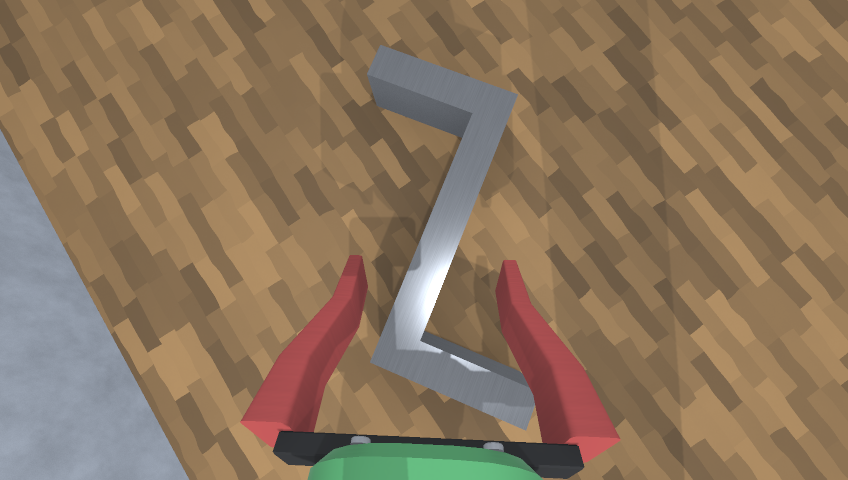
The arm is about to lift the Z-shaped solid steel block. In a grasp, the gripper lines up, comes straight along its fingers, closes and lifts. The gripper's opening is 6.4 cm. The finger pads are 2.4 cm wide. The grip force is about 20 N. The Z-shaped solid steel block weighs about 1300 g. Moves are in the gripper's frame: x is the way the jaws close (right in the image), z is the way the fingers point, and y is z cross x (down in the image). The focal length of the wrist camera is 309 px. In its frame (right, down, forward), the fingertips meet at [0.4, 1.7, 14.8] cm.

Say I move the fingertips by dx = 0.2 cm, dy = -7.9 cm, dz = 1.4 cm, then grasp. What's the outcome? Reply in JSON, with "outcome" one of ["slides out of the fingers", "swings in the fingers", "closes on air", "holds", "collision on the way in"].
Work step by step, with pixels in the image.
Open fingertips: [347, 90] and [537, 93]
Their height above the table: 9.0 cm
Way in: clear.
Between the pads: nothing. They close 6.4 cm to the side of it.
Answer: {"outcome": "closes on air"}
